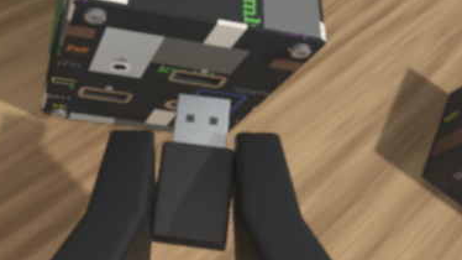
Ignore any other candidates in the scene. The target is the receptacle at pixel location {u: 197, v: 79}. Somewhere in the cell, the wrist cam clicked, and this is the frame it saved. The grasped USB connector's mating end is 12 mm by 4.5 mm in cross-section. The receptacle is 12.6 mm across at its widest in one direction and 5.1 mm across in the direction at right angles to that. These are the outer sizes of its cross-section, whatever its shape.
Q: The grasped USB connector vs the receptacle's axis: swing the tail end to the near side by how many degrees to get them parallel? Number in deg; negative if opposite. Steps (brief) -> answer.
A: If it were straight, the grasped USB connector would be seen about 69° from end-on
It's seen about 67° from end-on
Its tail end leans 69 - 67 = 2° to the near side, so its tip points to the far side
Answer: -2
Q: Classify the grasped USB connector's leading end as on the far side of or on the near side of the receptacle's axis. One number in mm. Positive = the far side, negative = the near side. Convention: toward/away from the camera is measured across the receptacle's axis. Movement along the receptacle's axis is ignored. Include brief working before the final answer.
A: Tip at (204, 99), receptacle at (197, 79)
Gap along the axis ≈ 11.5 mm
Pushed straight in, it lands at (205, 55)
Its miss has a component of 24.0 px to the near side
Scale that way ≈ 1.65 px/mm
Offset = 24.0 / 1.65 = 14.5 mm
Answer: -14.5
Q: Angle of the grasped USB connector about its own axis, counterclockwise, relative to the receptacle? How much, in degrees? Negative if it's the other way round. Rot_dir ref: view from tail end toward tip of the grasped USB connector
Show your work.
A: Across its tip, its midline runs from (178, 96) to (229, 102)
Matched to the receptacle, that would run from (180, 94) to (228, 105)
So it's rolled about 17° counterclockwise
Answer: 17
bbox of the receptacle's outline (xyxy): [171, 71, 223, 86]
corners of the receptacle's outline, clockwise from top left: (177, 71), (223, 78), (216, 86), (171, 79)
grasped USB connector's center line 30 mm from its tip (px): (188, 236)
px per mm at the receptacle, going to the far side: 1.5
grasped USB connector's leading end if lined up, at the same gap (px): (196, 121)
